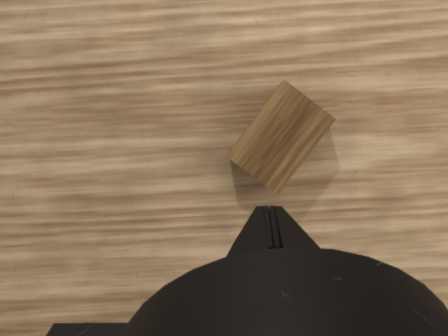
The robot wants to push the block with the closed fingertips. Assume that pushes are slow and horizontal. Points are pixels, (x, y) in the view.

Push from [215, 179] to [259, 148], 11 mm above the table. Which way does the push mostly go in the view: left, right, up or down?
right

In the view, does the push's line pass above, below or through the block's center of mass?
Through it

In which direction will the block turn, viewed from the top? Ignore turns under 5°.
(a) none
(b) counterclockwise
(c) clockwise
a
